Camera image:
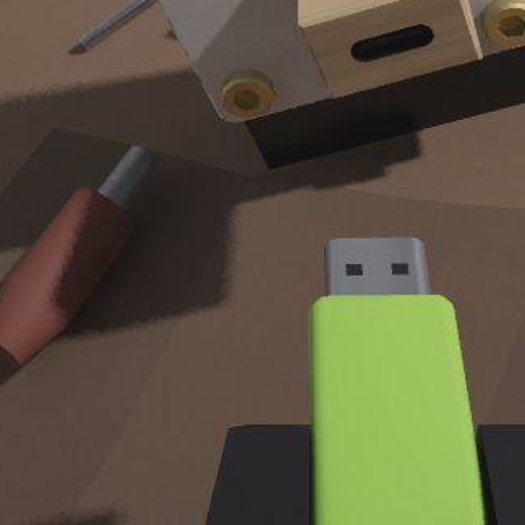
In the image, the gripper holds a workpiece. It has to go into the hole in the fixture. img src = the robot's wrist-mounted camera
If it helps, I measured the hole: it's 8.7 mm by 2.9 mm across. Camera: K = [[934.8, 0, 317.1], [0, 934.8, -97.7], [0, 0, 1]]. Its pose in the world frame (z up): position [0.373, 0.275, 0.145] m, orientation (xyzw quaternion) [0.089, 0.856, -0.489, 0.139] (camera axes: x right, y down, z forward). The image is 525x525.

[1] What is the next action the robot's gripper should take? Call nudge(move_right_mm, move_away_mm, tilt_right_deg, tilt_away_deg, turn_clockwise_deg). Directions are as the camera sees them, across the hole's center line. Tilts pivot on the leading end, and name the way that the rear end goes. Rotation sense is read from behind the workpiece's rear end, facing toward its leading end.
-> nudge(3.6, -3.1, 0, 0, -19)

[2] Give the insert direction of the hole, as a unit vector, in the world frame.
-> [0.00, -1.00, 0.00]

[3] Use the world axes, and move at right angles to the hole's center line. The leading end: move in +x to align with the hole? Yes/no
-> No

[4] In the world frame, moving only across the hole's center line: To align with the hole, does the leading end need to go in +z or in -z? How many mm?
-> +z, 2 mm

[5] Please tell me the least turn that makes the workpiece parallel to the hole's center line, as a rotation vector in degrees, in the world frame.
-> [0, 0, 0]

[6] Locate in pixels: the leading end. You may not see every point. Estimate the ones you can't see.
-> [373, 245]

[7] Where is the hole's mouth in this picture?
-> [392, 43]

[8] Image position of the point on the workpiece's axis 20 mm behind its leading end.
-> [394, 500]

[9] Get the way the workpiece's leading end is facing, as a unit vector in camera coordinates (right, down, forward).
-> [-0.02, -0.51, 0.86]

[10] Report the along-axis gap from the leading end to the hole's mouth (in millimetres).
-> 22 mm

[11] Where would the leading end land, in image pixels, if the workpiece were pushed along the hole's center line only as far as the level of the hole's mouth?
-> [359, 70]

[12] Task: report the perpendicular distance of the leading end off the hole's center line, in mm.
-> 5 mm
